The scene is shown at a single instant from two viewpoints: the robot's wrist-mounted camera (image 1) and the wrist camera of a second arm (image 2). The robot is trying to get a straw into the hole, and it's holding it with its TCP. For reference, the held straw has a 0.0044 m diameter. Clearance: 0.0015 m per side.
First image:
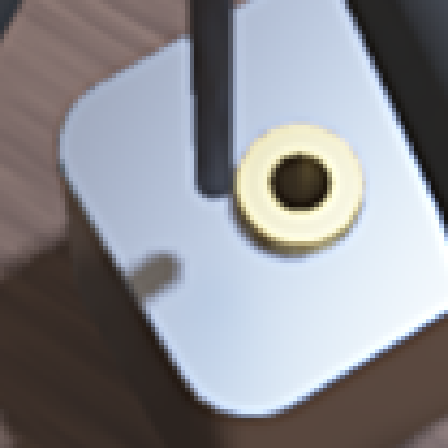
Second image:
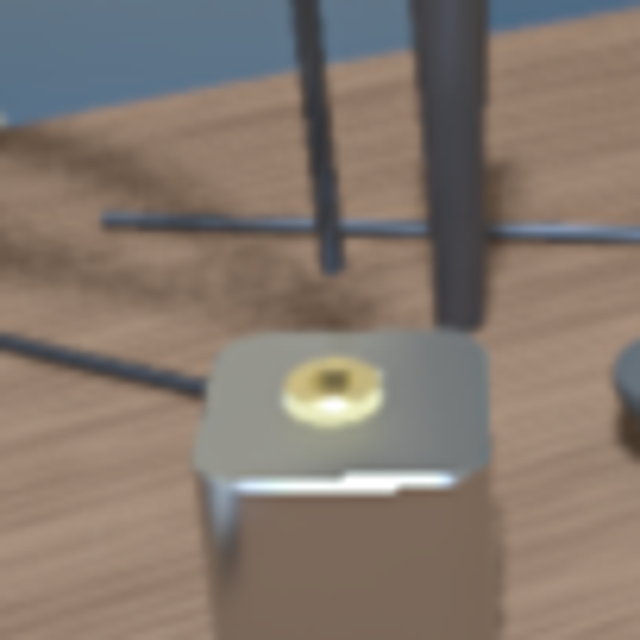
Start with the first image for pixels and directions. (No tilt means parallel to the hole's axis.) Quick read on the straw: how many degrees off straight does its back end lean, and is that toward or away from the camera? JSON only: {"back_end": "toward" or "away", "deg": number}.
{"back_end": "toward", "deg": 3}
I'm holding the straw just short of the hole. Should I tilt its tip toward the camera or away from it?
Toward the camera.
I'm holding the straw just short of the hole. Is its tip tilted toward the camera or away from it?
Away from the camera.
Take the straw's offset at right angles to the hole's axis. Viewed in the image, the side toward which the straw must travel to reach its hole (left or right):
Right
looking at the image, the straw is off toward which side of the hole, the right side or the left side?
the left side
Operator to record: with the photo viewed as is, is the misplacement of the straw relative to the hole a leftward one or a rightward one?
Leftward
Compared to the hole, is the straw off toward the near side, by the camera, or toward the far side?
Toward the near side, 5.4 mm.
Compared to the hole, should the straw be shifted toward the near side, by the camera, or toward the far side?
Toward the far side, 5.4 mm.
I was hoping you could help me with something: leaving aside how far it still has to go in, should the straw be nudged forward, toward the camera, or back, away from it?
back
